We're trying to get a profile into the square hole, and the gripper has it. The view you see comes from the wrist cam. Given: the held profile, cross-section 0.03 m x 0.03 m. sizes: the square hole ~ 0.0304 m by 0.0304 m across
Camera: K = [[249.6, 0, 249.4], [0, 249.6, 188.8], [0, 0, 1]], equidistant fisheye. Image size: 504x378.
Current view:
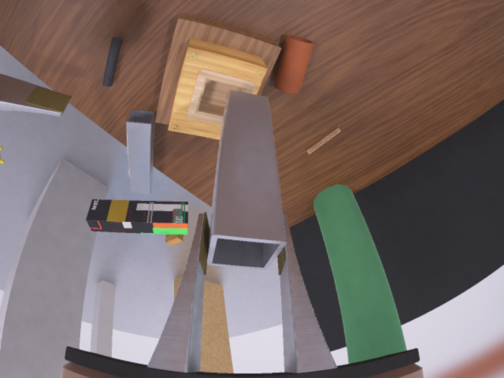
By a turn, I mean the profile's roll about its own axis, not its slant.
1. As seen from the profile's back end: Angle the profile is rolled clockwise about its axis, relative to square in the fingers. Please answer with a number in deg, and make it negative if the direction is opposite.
10.8
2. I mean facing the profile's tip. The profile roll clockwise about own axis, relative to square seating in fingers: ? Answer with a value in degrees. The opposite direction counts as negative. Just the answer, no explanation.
-10.8
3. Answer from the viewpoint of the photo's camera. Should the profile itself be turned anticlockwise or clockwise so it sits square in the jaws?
Anticlockwise
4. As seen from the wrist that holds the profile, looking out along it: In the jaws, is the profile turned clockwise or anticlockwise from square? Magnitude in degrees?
10.8° clockwise
